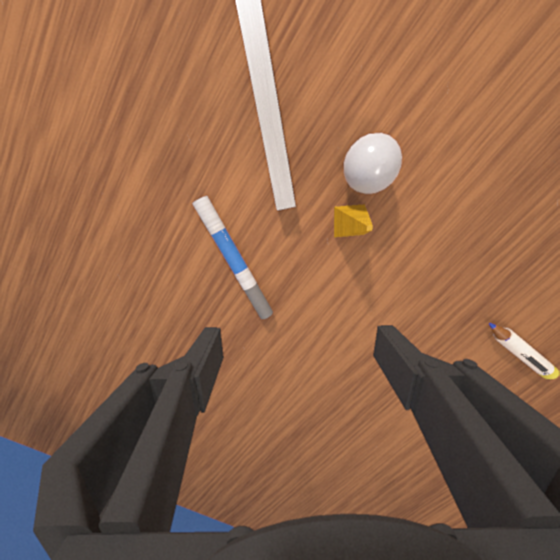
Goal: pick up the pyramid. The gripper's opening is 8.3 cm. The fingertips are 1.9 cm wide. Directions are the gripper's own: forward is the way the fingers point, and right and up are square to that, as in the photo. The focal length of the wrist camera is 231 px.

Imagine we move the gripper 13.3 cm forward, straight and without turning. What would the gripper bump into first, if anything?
The marker

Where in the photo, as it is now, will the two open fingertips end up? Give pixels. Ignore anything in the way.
[250, 270] and [326, 269]

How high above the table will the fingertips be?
0.6 cm
